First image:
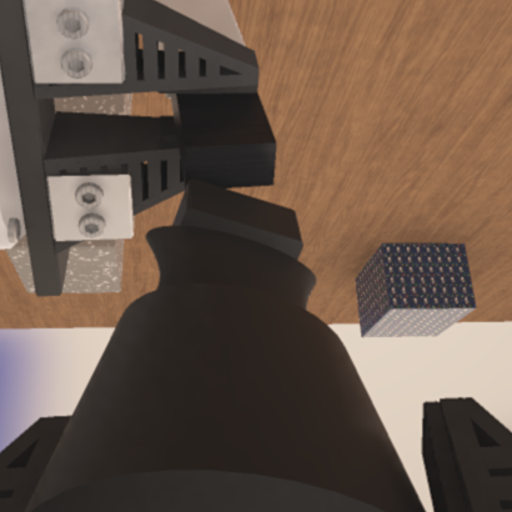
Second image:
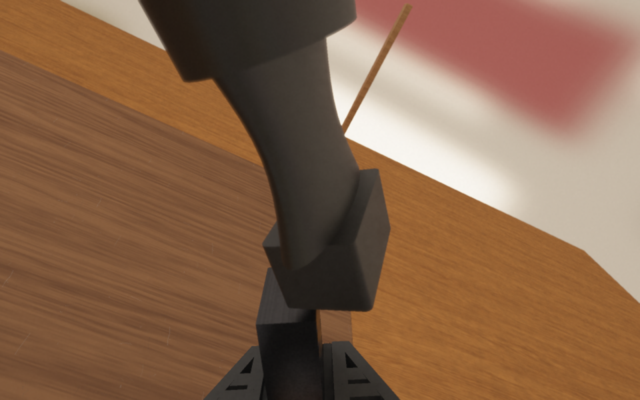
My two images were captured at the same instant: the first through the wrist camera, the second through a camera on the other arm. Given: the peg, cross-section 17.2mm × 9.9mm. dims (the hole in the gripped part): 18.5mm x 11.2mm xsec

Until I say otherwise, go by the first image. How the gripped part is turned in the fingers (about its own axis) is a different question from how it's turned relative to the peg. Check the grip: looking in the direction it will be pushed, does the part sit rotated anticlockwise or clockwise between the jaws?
It sits rotated clockwise between the jaws.
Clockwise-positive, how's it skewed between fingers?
+25°
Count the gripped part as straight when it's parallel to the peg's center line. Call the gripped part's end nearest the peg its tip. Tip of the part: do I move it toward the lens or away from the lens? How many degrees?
Toward the lens, 12°
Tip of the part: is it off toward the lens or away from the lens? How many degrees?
Away from the lens, 12°
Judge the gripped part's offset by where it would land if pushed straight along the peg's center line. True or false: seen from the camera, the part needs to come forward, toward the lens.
True
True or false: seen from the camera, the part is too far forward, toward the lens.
False
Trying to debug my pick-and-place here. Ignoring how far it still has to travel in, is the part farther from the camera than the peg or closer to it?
Farther
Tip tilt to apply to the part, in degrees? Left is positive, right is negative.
+5°
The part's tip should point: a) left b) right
a
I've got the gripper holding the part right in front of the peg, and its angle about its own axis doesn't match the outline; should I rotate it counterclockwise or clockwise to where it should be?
Rotate it 19° counterclockwise.
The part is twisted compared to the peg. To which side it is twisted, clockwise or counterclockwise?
Clockwise
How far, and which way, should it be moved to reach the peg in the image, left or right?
2.5 mm right
